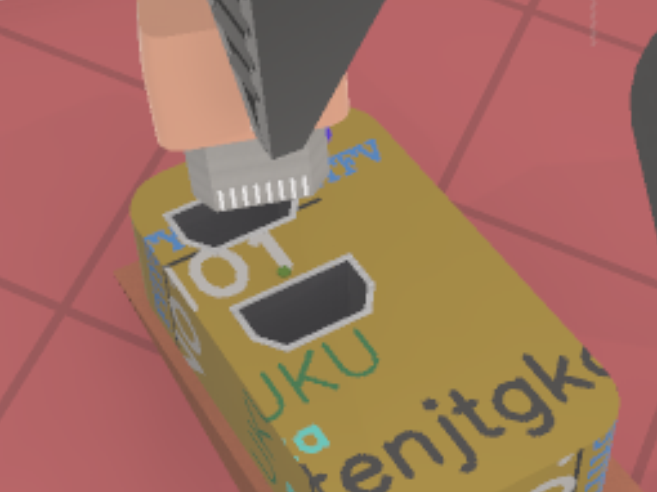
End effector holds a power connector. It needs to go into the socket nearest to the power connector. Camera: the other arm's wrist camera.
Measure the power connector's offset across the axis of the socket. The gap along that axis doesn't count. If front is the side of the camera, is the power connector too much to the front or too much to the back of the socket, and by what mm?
Too much to the front, 2.0 mm.
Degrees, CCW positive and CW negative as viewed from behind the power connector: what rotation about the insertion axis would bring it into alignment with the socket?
21°
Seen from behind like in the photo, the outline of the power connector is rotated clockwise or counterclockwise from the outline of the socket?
clockwise
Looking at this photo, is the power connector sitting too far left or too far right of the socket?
It's sitting too far left.
